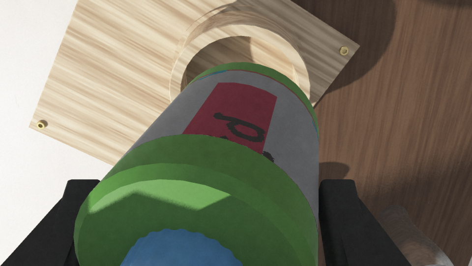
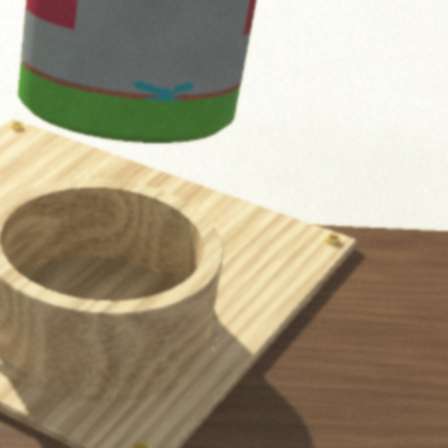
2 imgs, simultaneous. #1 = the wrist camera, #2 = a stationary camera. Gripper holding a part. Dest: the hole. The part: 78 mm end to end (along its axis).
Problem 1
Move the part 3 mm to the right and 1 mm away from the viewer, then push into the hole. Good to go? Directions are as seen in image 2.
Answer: Not yet. That move goes the wrong way. Tilt the part's rear end 2° to the left and 11° toward the viewer, pivoting on its leading end. Move the part 3 mm to the left and 1 mm away from the viewer. Then slide it straight in.
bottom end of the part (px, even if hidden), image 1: (244, 131)
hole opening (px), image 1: (239, 95)
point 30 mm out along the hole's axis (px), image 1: (240, 128)
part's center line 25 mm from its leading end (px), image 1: (230, 169)
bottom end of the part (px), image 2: (124, 110)
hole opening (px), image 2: (101, 240)
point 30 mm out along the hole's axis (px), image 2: (111, 131)
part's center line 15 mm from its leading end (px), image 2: (133, 44)
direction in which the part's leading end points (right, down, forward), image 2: [-0.07, 0.86, 0.50]
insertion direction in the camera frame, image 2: [-0.01, 0.76, 0.65]
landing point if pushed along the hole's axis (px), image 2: (111, 244)
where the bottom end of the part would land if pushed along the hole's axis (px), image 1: (243, 89)
